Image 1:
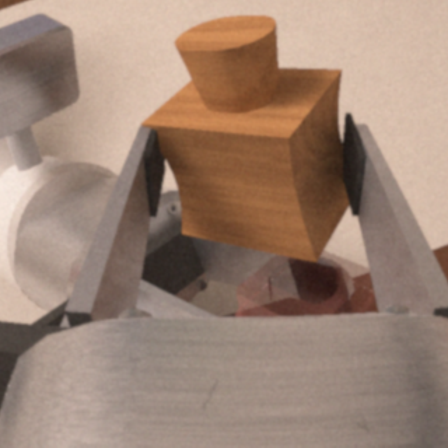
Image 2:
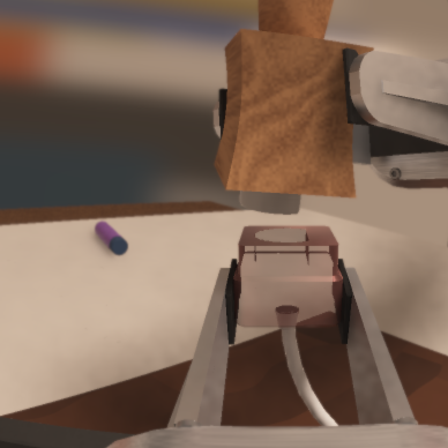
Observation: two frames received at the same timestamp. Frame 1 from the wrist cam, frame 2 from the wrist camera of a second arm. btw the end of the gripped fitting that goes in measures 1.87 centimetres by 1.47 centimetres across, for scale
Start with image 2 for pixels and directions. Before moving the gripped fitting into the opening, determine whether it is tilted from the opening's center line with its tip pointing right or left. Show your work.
Tip at (273, 206)
50 mm back along its center line: (292, 22)
If it were straight, that would be at (273, 23)
The difference has a component of 19.2 px right
At about 3.77 px/mm, that's 19.2 / 3.77 = 5.1 mm
Its rear end leans asin(5.1 / 50) = 6° that way, so its tip points left
So: left
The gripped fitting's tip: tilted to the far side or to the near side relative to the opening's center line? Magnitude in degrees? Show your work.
Tip at (273, 206)
50 mm back along its center line: (292, 22)
If it were straight, that would be at (273, 23)
The difference has a component of 2.4 px to the near side
At about 0.85 px/mm, that's 2.4 / 0.85 = 2.8 mm
Its rear end leans asin(2.8 / 50) = 3° that way, so its tip points to the far side
So: 3° to the far side
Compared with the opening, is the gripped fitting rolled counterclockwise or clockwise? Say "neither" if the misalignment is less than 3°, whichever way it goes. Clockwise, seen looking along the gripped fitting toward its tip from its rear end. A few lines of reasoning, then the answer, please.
Across its tip, its midline runs from (248, 205) to (297, 207)
Matched to the opening, that would run from (247, 204) to (298, 209)
So it's rolled about 11° counterclockwise
So: counterclockwise
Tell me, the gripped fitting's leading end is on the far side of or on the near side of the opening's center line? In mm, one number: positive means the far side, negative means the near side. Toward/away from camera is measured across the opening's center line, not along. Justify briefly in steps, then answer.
Image 2: tip at (273, 206), opening at (287, 234)
Image 1: tip at (277, 231), opening at (303, 281)
Let g be the gap along the axis, d the offset away from image 2's camera, and s the offset to the right in image 2
s ≈ -4.1 mm
In image 2 it looks 7.7 mm out along the axis: 0.98 g + 0.21 d = 7.7
In image 1 it looks -6.2 mm across the axis (right is positive): 0.76 d - 0.65 s = -6.2
Solving: g = 10.4 mm, d = -11.7 mm
So: -11.7
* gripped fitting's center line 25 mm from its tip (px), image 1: (258, 158)
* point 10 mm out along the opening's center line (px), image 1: (301, 254)
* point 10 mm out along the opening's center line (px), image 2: (287, 201)
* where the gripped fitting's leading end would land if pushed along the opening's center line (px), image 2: (273, 243)
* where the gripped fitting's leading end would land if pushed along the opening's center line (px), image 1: (280, 258)
